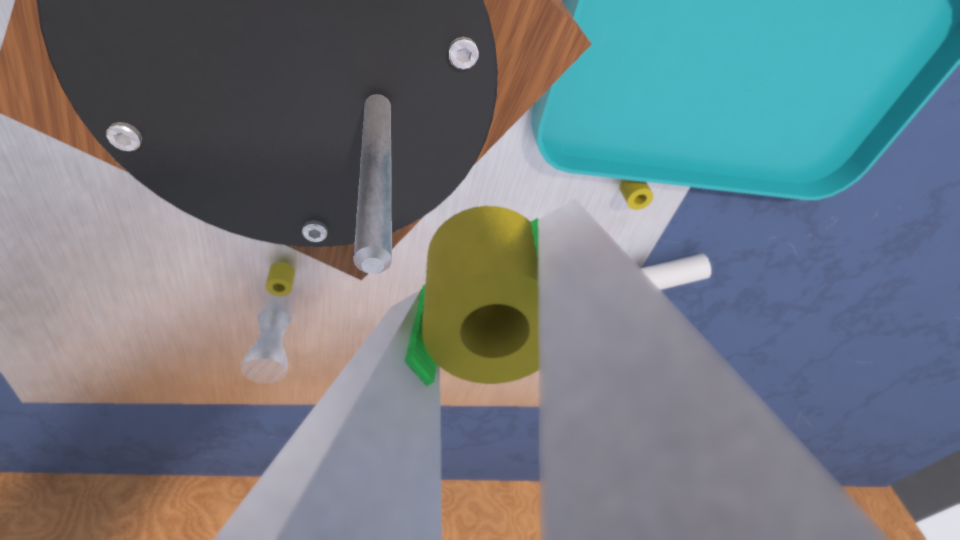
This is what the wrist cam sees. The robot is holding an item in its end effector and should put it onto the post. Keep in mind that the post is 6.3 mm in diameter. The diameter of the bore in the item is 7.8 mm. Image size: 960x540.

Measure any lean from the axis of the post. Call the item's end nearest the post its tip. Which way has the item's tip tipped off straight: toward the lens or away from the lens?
Away from the lens, by 12°.

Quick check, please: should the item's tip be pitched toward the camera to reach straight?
Yes

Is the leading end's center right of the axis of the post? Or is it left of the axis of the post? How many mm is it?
17.0 mm right

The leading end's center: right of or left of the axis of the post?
Right

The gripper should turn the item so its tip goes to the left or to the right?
So the tip goes to the left.

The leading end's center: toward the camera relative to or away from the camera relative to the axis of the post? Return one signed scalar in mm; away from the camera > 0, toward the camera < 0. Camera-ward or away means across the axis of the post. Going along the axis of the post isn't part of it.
-11.0

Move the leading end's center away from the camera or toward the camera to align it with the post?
Away
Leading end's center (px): (486, 258)
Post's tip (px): (372, 265)
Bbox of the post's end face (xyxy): [361, 257, 383, 273]
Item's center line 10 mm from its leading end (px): (491, 301)
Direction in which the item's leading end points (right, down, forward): [-0.05, -0.54, 0.84]
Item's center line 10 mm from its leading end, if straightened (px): (497, 313)
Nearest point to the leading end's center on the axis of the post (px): (371, 319)
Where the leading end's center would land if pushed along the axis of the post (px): (476, 207)
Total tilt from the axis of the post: 13°
